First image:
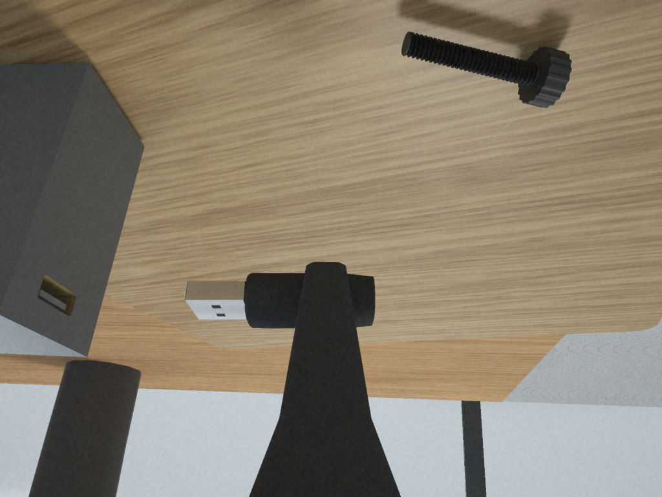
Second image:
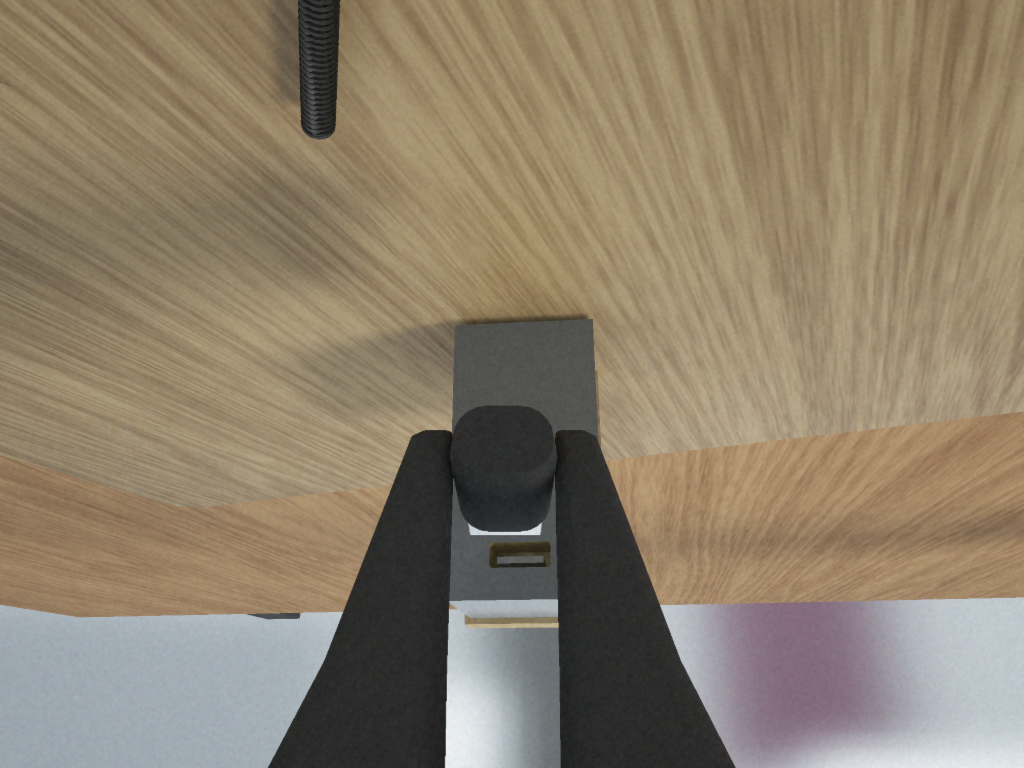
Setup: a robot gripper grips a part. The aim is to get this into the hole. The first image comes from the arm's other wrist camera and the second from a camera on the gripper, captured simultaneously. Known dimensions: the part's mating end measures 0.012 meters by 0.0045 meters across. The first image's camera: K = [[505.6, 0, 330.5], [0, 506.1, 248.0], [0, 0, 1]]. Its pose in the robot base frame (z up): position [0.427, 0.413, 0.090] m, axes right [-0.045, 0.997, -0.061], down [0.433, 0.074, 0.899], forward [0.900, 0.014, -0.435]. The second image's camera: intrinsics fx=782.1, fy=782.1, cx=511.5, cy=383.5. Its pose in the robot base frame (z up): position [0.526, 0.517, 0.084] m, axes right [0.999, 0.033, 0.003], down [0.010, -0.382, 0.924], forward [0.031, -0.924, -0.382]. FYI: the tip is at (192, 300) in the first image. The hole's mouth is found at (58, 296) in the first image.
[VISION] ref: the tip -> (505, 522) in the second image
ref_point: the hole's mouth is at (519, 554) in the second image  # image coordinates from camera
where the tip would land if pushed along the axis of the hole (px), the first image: (58, 296)
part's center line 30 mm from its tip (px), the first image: (334, 301)
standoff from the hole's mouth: 30.2 mm
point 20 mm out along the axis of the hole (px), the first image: (146, 299)
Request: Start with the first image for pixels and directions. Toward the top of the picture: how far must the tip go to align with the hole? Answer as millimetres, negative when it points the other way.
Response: 0.0
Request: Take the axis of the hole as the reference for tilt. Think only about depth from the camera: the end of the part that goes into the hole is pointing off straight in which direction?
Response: Toward the camera
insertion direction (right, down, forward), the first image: [-0.99, -0.02, 0.10]
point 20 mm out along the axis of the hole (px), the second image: (510, 534)
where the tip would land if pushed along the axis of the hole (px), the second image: (520, 554)
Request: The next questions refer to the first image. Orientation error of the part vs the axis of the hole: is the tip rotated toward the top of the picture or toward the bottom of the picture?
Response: down
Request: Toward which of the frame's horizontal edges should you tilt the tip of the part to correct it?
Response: Toward the top edge
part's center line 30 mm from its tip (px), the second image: (503, 460)
